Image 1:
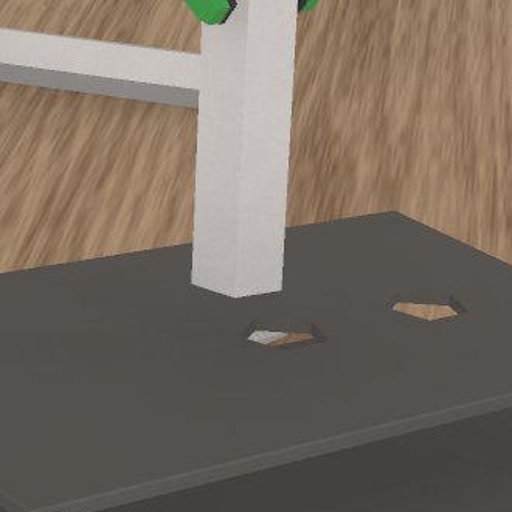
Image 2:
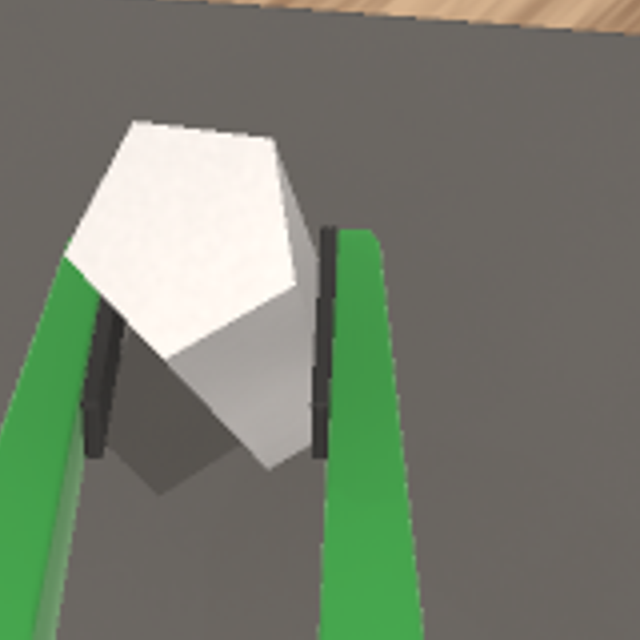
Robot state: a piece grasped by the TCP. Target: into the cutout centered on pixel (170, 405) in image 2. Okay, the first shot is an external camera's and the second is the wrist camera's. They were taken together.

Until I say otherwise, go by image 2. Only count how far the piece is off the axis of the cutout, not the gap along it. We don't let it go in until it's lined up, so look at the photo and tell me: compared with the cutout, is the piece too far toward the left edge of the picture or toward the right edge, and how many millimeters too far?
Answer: Toward the right edge, 11.7 mm
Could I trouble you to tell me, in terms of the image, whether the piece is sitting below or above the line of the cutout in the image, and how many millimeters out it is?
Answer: Above, 0.8 mm
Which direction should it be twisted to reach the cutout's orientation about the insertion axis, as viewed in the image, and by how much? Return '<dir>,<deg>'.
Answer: counterclockwise,2
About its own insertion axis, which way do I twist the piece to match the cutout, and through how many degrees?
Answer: Counterclockwise, through 2 degrees.
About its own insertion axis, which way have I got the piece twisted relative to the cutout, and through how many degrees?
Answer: Clockwise, through 2 degrees.
